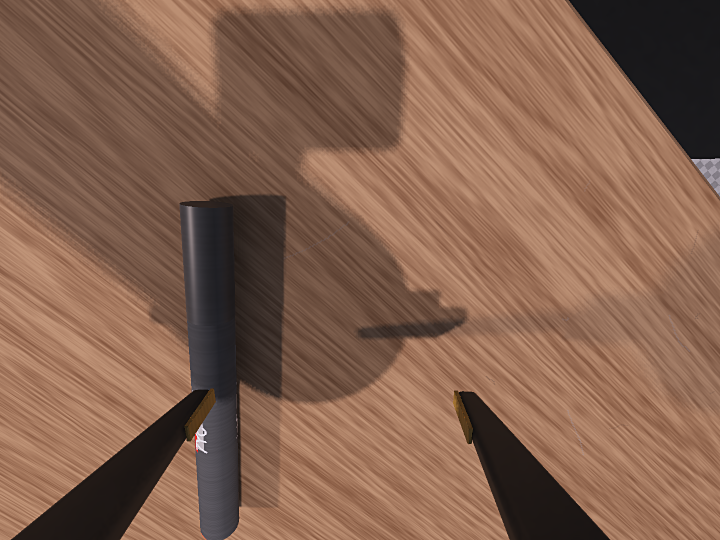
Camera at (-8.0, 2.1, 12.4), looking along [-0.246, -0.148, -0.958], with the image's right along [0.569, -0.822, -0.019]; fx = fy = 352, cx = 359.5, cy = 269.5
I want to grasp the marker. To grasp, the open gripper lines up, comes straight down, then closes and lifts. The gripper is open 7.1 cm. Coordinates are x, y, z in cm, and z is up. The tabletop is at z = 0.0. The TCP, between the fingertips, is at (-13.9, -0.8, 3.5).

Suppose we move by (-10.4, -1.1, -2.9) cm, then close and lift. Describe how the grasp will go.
The fingers miss it, and close on air.
